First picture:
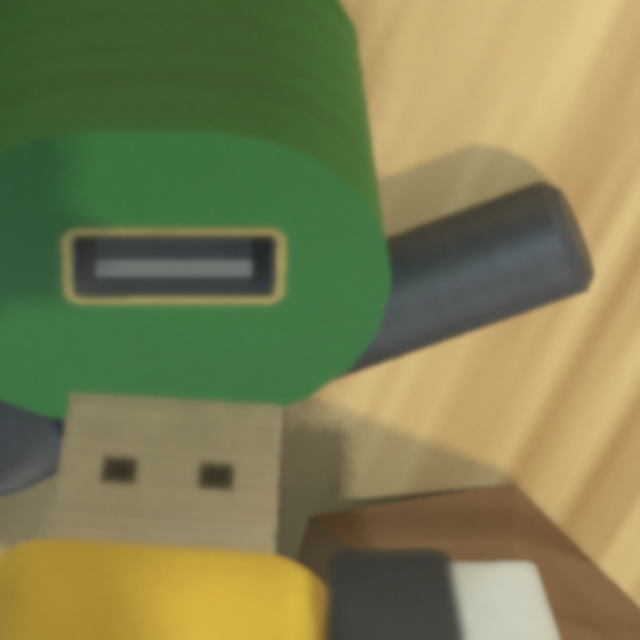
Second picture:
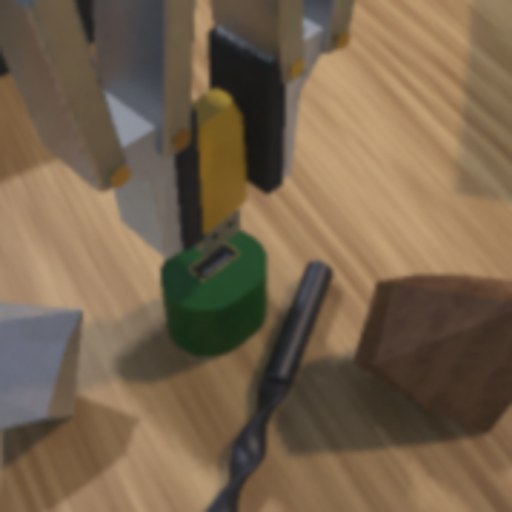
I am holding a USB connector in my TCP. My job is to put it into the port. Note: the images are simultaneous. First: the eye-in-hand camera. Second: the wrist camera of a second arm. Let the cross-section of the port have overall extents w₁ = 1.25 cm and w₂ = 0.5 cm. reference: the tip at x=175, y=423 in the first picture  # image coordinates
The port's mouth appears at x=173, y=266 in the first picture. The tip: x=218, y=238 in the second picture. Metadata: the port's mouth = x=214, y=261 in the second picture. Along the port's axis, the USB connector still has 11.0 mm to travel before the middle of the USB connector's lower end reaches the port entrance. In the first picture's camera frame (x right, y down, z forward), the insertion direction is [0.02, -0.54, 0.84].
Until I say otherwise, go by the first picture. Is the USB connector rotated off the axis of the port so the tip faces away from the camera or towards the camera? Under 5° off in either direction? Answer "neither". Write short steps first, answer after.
If it were straight, the USB connector would be seen about 46° from end-on
It's seen about 48° from end-on
Its rear end leans 48 - 46 = 2° away from the camera, so its tip points towards the camera
=> neither
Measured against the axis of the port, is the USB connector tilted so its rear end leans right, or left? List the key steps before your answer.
Tip at x=175, y=423
10 mm back along its center line: x=161, y=564
If it were straight, that would be at x=176, y=560
The difference has a component of 15.3 px left
At about 18.79 px/mm, that's 15.3 / 18.79 = 0.8 mm
Its rear end leans asin(0.8 / 10) = 5° that way, so its tip points right
=> left
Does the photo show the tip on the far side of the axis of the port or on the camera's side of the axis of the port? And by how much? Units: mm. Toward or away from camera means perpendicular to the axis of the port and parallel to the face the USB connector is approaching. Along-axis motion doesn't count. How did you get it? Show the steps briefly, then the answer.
The first picture: tip at x=175, y=423, port at x=173, y=266
The second picture: tip at x=218, y=238, port at x=214, y=261
Let g be the gap along the axis, d the offset away from the first picture's camera, and s the offset to the right in the first picture
s ≈ 0.0 mm
In the first picture it looks 8.9 mm out along the axis: 0.66 g + 0.75 d = 8.9
In the second picture it looks 5.7 mm out along the axis: 0.63 g - 0.59 d + 0.5 s = 5.7
Solving: g = 11.1 mm, d = 2.1 mm
=> 2.1 mm to the far side
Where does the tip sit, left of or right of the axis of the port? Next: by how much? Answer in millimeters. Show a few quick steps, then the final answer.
Tip at x=175, y=423, port at x=173, y=266
Gap along the axis ≈ 11.0 mm
Pushed straight in, it lands at x=174, y=292
Its miss has a component of 0.2 px right
Scale that way ≈ 16.31 px/mm
Offset = 0.2 / 16.31 = 0.0 mm
=> 0.0 mm
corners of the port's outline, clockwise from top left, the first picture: x=70, y=235, x=277, y=234, x=275, y=297, x=72, y=297
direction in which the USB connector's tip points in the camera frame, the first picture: [0.10, -0.57, 0.82]
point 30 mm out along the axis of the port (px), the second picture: x=209, y=181
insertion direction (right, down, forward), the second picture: [0.02, 0.70, 0.71]
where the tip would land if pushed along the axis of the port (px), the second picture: x=219, y=265
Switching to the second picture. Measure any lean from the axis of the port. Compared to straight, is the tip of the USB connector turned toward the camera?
No
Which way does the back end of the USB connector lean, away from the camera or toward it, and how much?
Toward the camera, 4 degrees.
